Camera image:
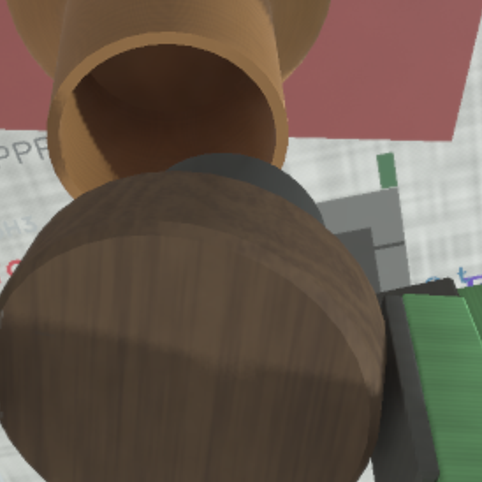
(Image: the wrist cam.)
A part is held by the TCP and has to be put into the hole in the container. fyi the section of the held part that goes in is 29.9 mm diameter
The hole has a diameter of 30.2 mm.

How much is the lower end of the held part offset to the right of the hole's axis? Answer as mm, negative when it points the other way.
7.9
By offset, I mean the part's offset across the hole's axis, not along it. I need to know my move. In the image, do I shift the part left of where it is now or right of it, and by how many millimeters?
Left of it, 7.9 mm
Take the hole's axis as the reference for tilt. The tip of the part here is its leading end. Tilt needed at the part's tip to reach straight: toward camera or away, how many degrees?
Toward, 8°
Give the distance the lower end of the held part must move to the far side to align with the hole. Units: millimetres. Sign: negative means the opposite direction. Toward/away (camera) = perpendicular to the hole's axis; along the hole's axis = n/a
-2.9
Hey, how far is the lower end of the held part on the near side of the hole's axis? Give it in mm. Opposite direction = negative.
-2.9
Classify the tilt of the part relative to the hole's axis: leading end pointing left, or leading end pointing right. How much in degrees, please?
Right, 12°
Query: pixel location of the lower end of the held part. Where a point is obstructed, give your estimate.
[229, 241]
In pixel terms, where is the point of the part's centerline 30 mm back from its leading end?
[180, 384]
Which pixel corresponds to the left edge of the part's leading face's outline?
[135, 234]
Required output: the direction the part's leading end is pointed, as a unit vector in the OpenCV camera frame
[0.21, -0.54, 0.81]
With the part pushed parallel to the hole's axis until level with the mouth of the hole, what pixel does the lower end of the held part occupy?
[224, 158]
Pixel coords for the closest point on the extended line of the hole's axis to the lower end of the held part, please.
[166, 225]
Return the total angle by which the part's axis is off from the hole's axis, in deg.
15°
